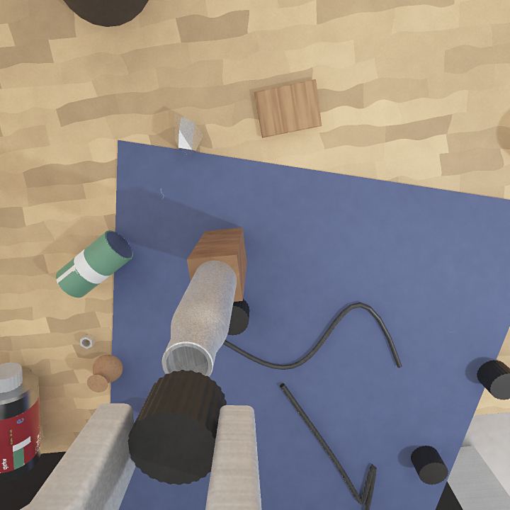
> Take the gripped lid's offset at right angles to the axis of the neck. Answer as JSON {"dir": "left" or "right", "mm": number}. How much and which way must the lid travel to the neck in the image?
{"dir": "left", "mm": 3.9}

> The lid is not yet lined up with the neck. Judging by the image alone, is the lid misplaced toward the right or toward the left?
Toward the right

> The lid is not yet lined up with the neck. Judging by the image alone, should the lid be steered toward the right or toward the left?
Toward the left

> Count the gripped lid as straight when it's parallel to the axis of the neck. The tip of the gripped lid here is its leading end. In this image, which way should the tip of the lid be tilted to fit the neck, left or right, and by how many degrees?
Left, 2 degrees

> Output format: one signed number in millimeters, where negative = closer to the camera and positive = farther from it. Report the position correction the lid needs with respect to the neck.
-4.6
